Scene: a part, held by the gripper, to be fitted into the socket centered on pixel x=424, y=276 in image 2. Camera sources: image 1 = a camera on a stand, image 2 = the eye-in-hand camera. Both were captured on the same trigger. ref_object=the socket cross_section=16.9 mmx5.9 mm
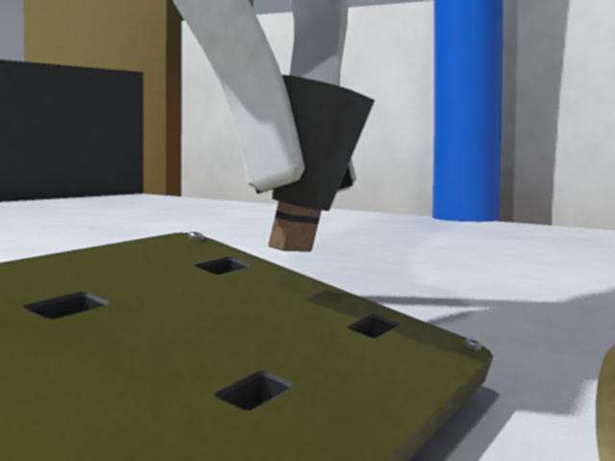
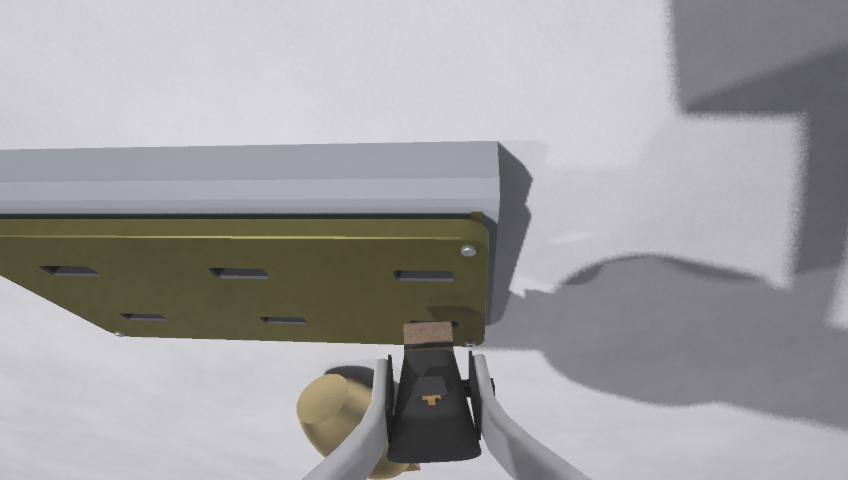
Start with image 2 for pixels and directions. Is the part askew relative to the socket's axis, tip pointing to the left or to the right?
left
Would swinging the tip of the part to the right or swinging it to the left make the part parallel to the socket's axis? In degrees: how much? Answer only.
6 degrees right
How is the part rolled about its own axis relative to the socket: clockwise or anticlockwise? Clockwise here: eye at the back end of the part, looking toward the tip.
clockwise
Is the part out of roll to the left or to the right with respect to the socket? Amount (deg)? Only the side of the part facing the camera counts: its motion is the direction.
4 degrees right
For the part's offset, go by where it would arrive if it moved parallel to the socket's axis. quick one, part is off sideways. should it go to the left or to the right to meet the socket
to the left
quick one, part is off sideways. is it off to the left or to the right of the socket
to the right
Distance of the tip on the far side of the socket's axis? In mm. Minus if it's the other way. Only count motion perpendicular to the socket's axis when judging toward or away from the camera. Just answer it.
+15.6
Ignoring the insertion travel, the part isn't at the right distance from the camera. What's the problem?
It's too far from the camera.
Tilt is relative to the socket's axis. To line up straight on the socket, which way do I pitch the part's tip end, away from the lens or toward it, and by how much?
Toward the lens, 5°
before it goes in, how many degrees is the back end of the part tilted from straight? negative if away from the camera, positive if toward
+5°
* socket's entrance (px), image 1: (223, 265)
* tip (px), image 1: (290, 249)
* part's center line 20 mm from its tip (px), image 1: (310, 166)
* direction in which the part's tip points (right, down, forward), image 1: [-0.23, 0.97, 0.08]
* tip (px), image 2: (427, 325)
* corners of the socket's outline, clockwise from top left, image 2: (395, 271), (452, 271), (452, 280), (397, 279)
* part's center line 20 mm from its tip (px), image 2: (430, 387)
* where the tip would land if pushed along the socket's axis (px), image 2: (429, 297)
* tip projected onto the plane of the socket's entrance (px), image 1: (279, 287)
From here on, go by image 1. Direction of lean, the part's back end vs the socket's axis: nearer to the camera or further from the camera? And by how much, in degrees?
8 degrees further
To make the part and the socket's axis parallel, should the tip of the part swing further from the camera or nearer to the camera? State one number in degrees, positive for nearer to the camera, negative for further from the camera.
-8
